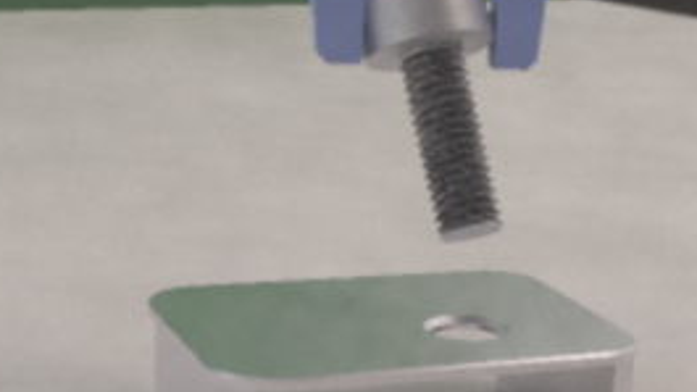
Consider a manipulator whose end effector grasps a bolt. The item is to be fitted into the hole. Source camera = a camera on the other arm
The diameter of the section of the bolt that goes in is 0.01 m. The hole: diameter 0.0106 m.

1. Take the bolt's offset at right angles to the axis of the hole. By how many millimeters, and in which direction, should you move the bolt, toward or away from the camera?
3.6 mm toward the camera
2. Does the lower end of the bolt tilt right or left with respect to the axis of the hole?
right
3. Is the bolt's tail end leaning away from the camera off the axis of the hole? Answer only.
yes
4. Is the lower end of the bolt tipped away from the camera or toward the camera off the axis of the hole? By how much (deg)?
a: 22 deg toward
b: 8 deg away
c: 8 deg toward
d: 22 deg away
a
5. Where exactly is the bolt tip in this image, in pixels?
(472, 234)
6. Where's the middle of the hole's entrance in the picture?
(467, 327)
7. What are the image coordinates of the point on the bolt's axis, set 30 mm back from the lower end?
(425, 33)
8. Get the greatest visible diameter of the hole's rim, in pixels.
73 px
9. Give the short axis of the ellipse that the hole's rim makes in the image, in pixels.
20 px
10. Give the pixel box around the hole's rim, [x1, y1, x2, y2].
[430, 317, 504, 338]
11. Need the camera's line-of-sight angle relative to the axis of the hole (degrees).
74 deg
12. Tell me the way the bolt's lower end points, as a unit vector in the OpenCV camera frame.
[0.22, 0.97, -0.02]
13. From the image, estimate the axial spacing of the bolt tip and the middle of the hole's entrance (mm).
12.9 mm
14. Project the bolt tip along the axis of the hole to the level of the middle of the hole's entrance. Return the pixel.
(467, 320)
